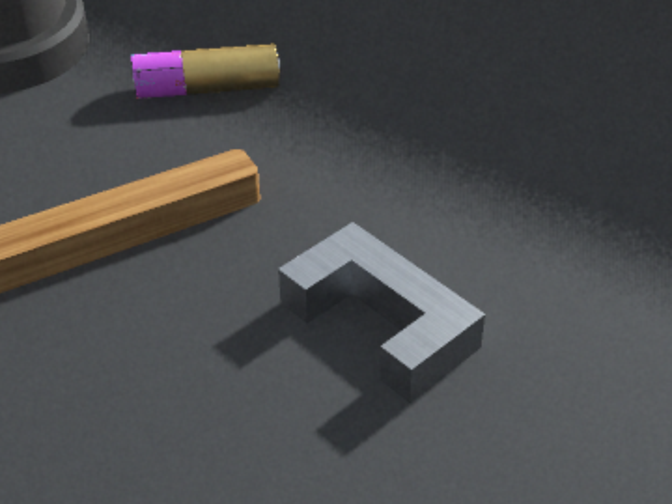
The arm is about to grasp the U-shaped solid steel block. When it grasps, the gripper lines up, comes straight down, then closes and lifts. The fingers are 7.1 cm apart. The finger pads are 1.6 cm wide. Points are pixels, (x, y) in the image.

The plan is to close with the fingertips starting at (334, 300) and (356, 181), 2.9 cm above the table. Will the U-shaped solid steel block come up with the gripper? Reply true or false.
false
